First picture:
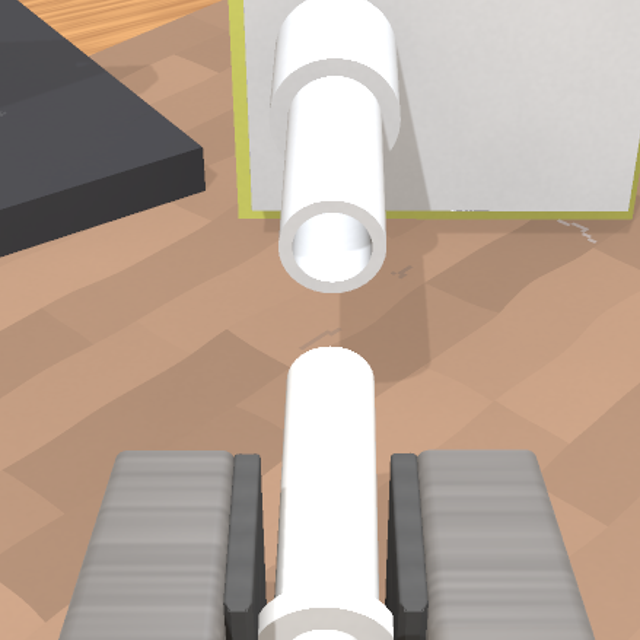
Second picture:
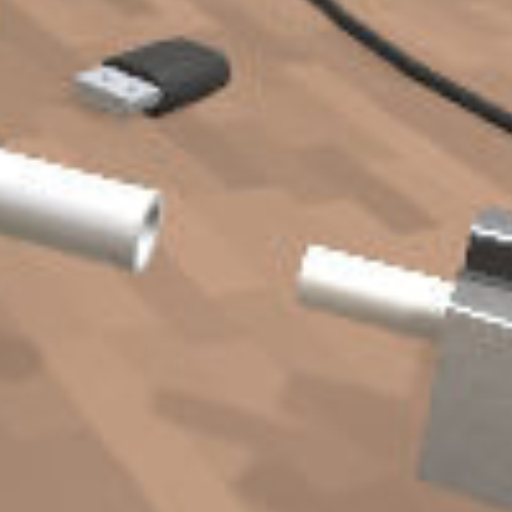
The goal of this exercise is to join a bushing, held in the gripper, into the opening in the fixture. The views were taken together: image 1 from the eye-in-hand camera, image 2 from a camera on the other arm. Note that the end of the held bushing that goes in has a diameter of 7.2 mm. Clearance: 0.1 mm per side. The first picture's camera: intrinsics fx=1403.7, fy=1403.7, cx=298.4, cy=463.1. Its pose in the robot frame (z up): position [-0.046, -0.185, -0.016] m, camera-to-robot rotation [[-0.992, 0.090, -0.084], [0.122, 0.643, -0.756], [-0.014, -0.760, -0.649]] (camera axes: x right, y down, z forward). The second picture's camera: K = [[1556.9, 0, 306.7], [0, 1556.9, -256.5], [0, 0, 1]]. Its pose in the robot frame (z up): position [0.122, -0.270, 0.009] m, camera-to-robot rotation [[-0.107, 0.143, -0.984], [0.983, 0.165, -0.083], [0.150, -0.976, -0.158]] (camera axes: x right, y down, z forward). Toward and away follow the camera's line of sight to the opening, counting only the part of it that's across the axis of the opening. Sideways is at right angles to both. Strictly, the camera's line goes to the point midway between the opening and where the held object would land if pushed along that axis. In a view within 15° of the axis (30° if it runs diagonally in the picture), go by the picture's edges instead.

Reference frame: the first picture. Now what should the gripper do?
It's lined up and straight, so push it straight in.
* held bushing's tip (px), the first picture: [330, 382]
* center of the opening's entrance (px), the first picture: [332, 247]
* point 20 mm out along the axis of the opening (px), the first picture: [330, 377]
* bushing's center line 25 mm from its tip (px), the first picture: [326, 604]
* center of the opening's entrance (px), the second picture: [148, 233]
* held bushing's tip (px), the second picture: [305, 275]
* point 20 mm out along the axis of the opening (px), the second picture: [299, 274]
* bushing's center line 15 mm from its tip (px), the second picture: [422, 307]
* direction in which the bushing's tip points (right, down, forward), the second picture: [-0.96, -0.18, 0.23]
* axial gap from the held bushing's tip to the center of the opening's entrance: 21 mm
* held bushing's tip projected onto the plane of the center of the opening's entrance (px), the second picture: [149, 232]
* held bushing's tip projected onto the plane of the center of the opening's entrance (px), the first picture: [332, 246]
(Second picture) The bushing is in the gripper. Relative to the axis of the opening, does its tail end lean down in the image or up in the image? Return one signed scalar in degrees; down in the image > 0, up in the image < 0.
0
